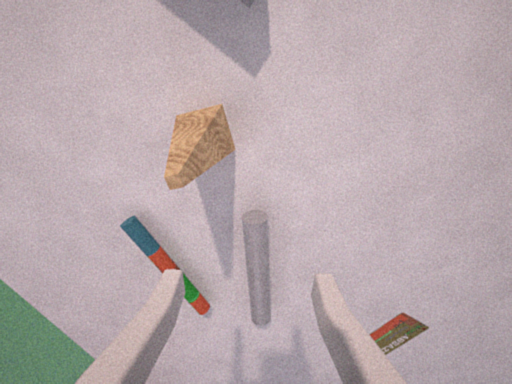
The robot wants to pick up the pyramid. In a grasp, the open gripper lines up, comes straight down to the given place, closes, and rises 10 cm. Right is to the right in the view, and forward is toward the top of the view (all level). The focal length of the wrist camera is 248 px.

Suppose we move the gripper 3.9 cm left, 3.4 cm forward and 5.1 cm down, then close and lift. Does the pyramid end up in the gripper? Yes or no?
Yes
